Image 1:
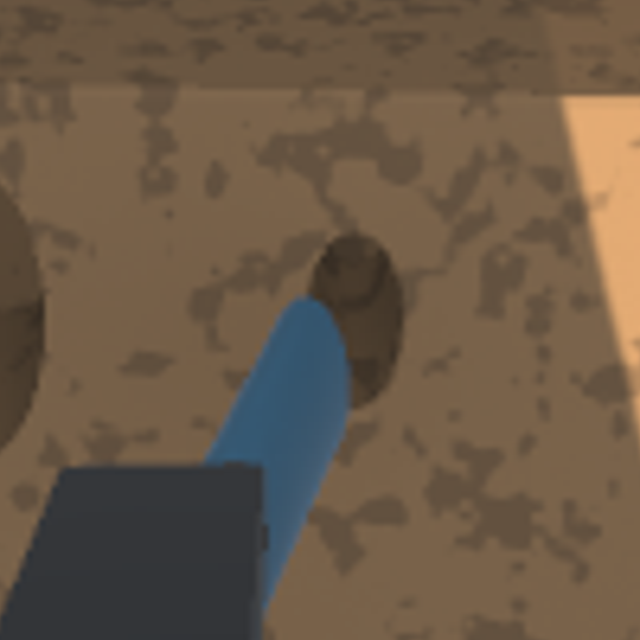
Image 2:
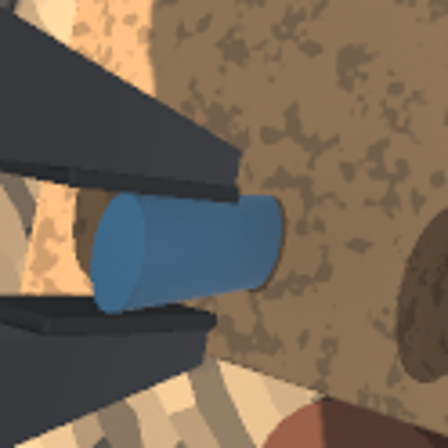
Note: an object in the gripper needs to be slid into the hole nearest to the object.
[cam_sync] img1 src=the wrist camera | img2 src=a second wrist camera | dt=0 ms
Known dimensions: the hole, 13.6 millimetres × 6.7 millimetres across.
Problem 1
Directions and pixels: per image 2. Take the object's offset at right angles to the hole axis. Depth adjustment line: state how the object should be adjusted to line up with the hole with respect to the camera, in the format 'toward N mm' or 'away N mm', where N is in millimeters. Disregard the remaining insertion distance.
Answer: away 3.1 mm
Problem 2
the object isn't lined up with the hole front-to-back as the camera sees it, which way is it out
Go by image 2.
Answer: forward, toward the camera
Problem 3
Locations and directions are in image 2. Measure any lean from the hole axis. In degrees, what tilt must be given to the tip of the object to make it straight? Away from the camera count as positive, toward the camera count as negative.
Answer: -13°
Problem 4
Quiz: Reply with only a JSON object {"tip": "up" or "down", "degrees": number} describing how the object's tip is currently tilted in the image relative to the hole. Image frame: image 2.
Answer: {"tip": "up", "degrees": 2}
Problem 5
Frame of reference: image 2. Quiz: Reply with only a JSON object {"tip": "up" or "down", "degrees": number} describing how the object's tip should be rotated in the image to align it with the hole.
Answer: {"tip": "down", "degrees": 2}
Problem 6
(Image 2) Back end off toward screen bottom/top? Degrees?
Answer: Toward screen bottom, 2°
